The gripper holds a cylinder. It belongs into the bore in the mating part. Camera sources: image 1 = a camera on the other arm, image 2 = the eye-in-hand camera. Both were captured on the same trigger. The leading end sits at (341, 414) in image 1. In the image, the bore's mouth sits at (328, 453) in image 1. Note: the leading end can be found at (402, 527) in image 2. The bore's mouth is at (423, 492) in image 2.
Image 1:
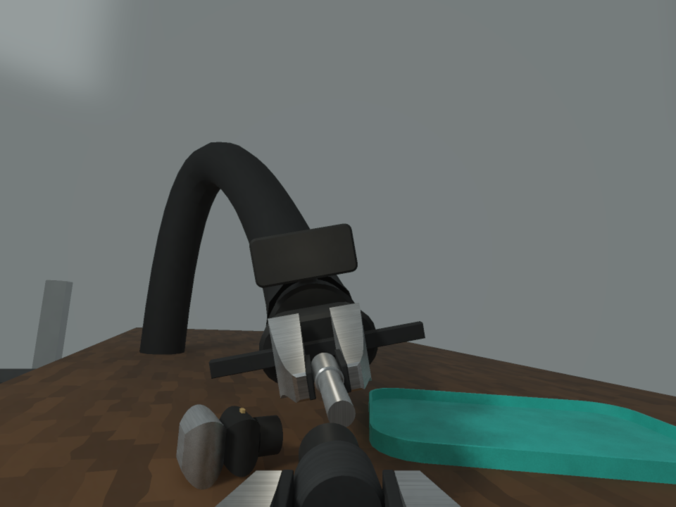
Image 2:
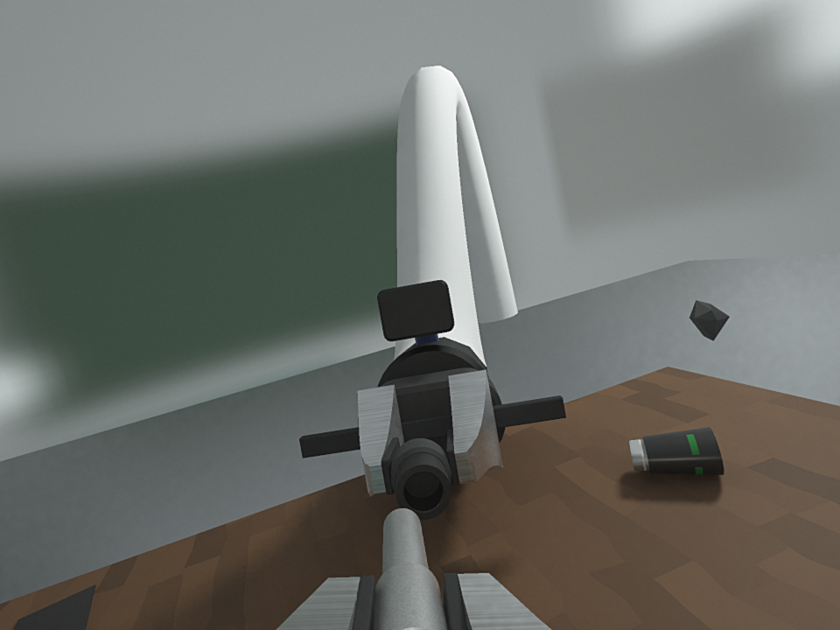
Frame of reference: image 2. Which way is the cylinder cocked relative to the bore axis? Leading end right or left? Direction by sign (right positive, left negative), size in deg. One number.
-1.5
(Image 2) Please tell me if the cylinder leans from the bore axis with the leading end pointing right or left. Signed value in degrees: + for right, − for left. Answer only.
-1.5
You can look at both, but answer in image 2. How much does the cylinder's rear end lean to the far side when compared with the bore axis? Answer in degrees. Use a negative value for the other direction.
-1.8
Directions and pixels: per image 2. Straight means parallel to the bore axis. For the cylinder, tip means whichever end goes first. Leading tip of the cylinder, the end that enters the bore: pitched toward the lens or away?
Away
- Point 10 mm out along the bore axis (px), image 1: (325, 434)
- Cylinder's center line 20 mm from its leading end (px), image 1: (332, 389)
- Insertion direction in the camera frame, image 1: [0.12, 0.00, -0.99]
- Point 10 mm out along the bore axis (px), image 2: (425, 506)
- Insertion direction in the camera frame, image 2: [-0.04, 0.00, 1.00]
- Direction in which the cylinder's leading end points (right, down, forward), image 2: [-0.07, 0.04, 1.00]
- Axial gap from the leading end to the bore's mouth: 21.1 mm
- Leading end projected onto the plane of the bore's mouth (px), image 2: (401, 493)
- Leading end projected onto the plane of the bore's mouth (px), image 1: (352, 448)
